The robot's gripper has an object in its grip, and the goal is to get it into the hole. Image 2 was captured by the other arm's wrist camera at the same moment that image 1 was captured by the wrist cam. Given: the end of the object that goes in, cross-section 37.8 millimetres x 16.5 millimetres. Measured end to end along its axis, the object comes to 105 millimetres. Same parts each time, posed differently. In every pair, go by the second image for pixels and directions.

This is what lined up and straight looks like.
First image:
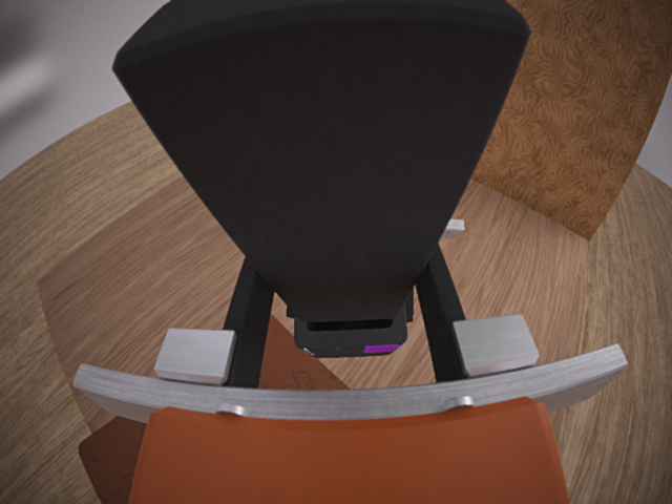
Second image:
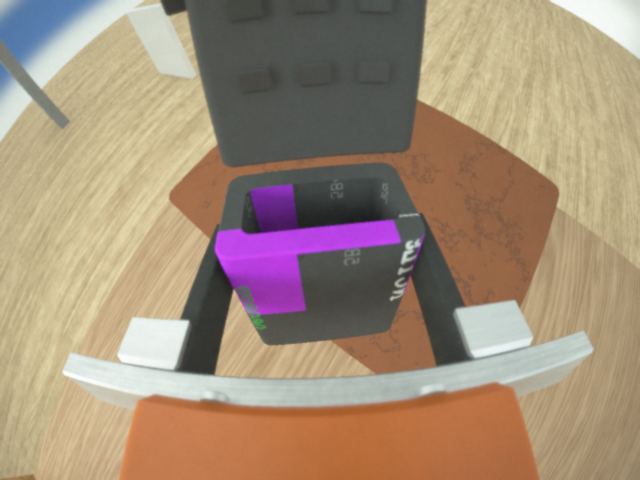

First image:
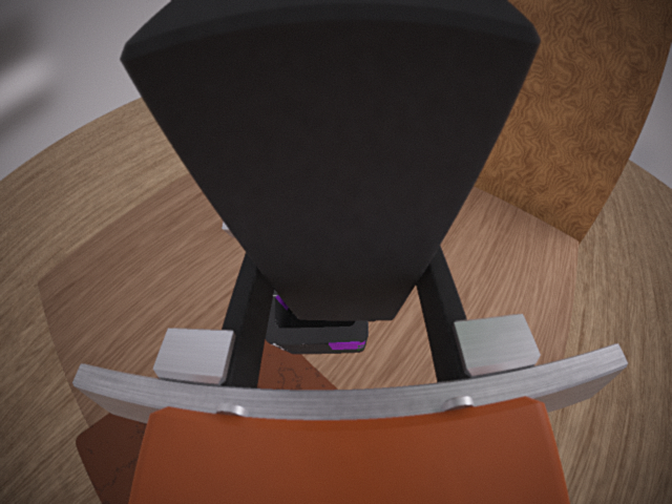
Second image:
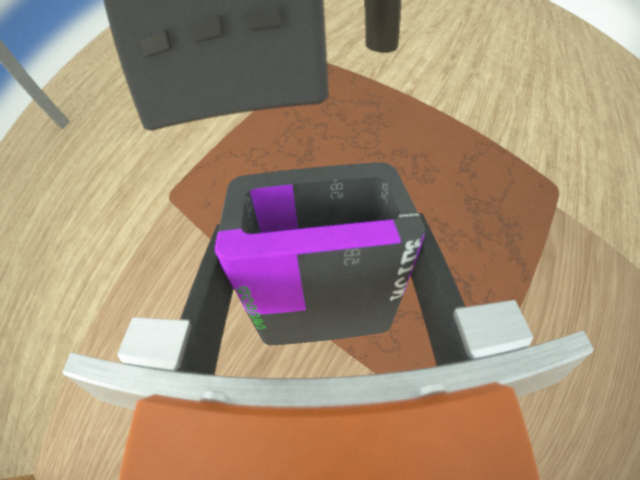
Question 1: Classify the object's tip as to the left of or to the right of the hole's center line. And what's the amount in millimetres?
left, 15.5 mm
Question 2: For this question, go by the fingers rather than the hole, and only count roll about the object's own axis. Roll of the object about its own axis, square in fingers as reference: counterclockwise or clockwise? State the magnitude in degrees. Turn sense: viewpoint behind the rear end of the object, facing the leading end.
clockwise, 3°

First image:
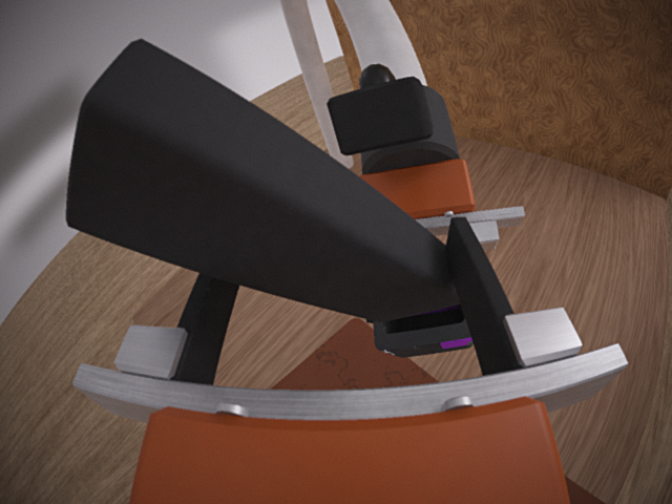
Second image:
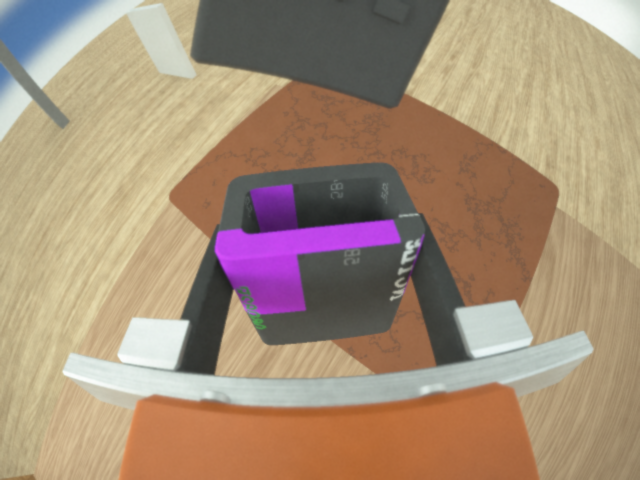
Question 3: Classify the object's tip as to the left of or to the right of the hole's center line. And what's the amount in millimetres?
left, 2.6 mm
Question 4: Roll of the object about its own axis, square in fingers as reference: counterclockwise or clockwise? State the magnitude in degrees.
clockwise, 1°

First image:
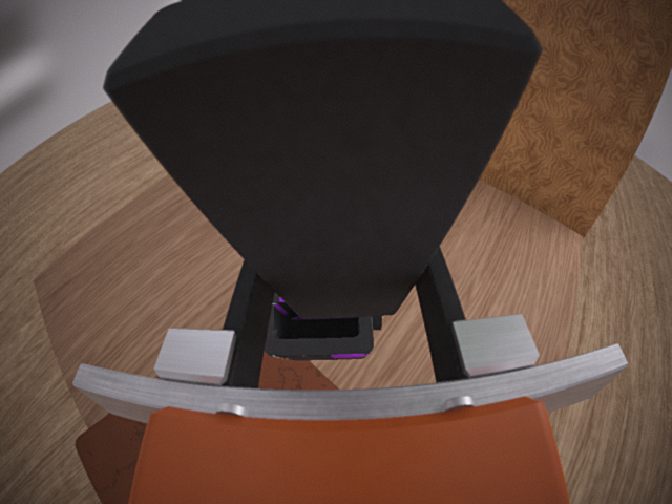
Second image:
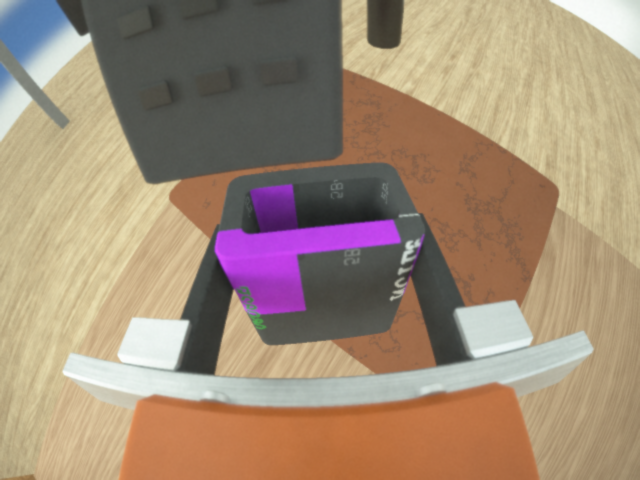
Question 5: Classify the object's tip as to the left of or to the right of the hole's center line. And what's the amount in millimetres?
left, 15.1 mm
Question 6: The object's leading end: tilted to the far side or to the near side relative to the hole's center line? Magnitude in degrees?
0°
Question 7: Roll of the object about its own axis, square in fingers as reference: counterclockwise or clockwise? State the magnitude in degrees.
0°

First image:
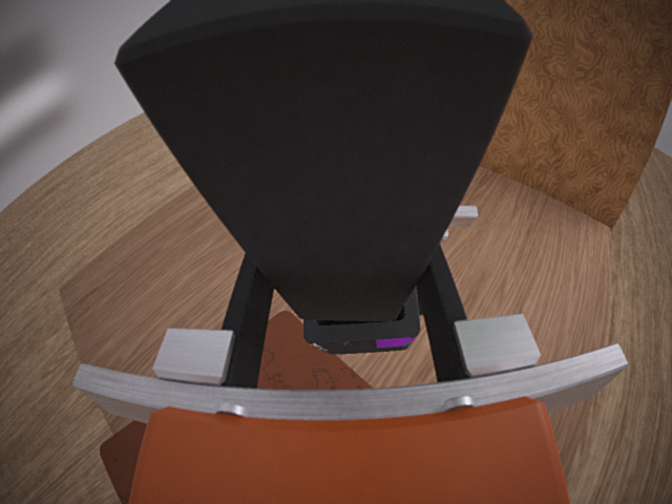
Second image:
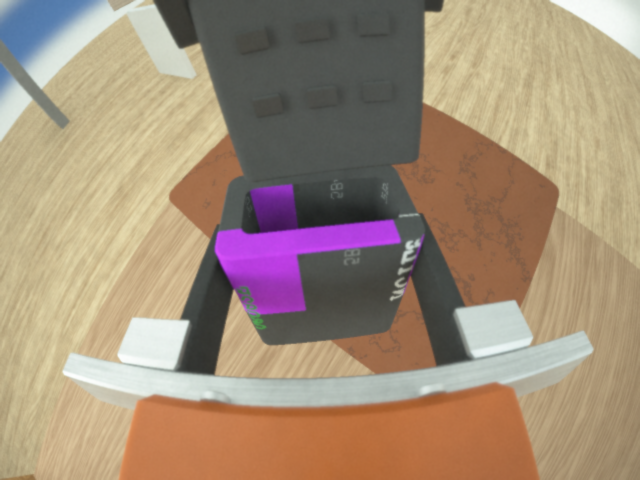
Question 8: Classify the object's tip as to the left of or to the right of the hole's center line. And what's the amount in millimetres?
right, 3.1 mm
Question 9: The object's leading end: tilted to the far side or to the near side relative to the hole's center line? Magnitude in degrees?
0°
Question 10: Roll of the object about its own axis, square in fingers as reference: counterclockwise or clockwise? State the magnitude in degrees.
clockwise, 4°

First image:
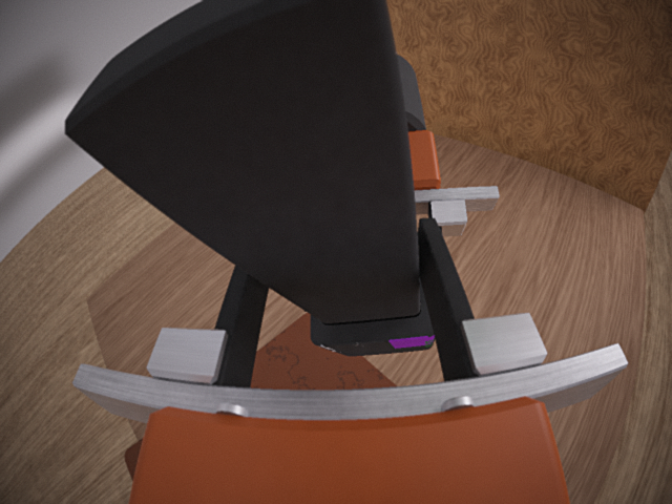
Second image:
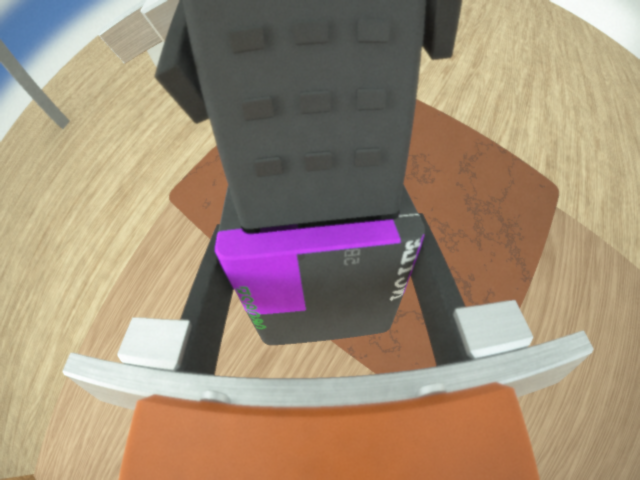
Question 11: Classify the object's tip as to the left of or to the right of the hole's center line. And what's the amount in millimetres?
left, 0.1 mm
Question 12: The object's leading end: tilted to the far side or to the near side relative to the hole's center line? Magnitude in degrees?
0°
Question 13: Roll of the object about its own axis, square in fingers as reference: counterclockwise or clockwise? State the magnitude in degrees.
0°
